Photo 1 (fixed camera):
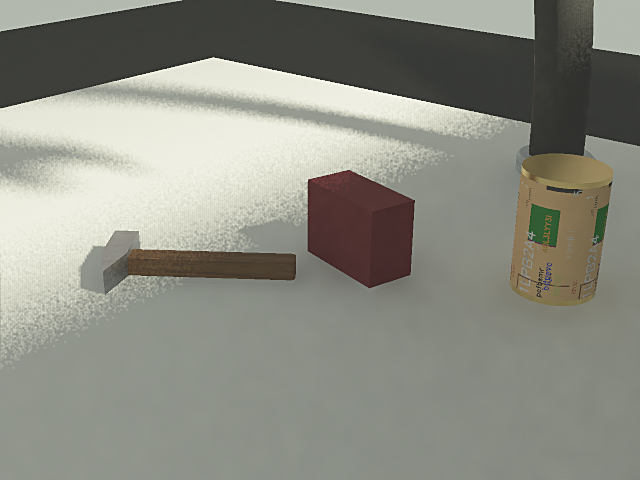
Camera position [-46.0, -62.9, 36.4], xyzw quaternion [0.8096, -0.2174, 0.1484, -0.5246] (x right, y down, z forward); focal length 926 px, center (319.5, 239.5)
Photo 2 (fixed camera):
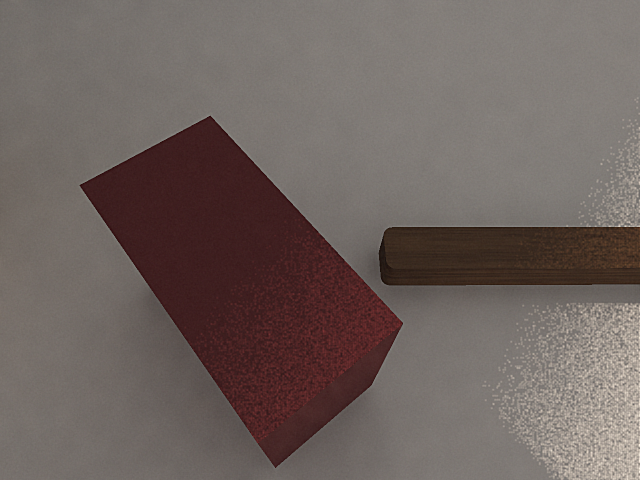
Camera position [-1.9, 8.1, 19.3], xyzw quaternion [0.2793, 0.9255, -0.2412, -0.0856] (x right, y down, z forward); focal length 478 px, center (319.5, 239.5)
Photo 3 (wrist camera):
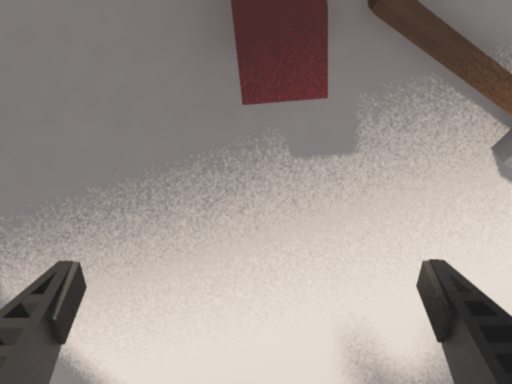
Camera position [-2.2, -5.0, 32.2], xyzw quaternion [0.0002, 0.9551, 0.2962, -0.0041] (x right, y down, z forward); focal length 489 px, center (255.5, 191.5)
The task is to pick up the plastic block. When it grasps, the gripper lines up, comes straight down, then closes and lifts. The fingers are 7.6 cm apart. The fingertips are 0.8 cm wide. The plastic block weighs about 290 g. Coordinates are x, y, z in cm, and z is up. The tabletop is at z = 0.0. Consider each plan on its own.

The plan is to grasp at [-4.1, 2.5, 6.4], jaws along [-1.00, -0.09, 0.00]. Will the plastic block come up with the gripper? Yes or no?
Yes

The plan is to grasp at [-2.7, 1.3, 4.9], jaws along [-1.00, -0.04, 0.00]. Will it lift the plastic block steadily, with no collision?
Yes.

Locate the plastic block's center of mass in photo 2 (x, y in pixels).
[244, 298]

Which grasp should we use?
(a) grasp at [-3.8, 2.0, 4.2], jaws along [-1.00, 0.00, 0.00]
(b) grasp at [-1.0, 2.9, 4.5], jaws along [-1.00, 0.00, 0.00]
(a)

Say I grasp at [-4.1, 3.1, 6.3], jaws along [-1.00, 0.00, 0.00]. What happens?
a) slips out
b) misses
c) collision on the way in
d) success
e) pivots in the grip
d

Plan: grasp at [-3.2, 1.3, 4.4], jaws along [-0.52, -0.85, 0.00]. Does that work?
No

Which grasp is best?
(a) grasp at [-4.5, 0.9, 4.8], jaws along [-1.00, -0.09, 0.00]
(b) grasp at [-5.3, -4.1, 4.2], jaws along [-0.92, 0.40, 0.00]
(a)

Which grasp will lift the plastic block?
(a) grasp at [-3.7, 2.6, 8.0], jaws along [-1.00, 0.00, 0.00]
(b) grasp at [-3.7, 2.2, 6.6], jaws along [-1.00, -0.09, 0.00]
(b)
